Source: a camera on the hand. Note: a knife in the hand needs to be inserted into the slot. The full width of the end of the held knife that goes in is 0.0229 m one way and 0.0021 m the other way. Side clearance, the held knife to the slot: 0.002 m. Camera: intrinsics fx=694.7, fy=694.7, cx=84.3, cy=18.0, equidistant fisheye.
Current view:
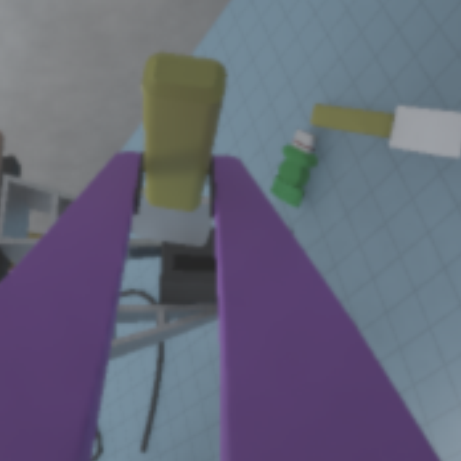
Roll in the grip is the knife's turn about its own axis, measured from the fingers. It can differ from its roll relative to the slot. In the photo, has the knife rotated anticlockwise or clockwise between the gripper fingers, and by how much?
It has rotated 6° clockwise between the fingers.

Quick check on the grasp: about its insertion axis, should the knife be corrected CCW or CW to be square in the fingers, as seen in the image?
CCW

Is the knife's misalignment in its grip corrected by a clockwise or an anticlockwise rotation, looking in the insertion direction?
Anticlockwise

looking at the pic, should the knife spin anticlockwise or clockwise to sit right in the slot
anticlockwise

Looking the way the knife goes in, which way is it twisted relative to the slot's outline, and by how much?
Clockwise, 6°

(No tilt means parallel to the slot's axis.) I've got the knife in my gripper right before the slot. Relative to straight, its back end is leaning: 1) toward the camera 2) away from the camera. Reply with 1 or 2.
1

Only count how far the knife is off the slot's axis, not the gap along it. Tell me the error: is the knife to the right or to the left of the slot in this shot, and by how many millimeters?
To the left, 15.3 millimeters

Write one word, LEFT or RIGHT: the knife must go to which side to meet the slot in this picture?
RIGHT
